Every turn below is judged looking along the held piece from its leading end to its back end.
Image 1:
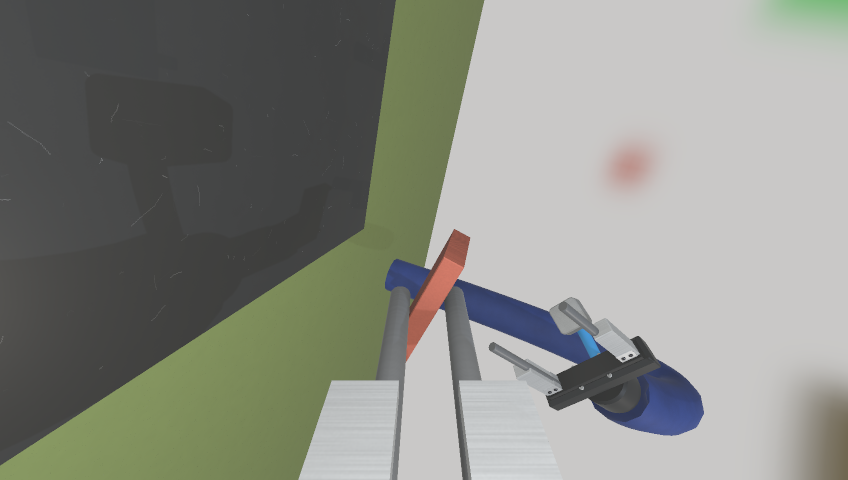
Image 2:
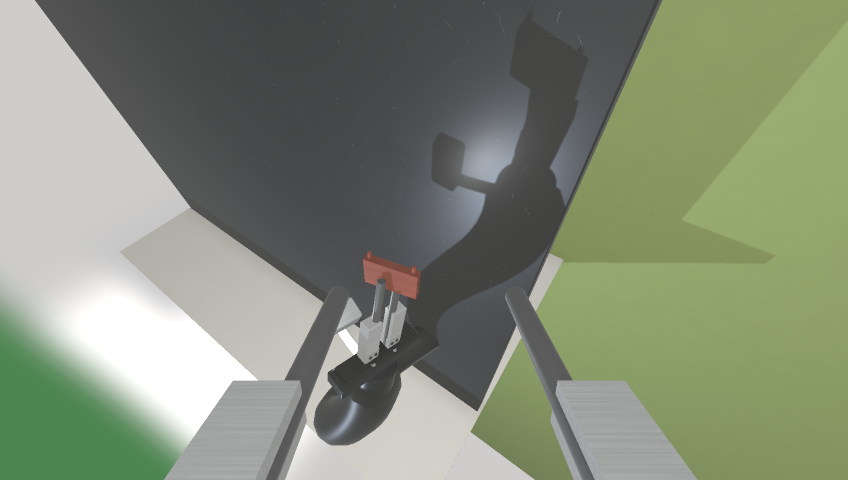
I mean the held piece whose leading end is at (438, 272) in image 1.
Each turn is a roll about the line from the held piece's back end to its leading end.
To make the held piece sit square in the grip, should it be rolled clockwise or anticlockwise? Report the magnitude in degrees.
Clockwise, 27°
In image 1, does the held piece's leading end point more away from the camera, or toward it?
Away
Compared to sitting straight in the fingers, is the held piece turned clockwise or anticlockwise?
Anticlockwise
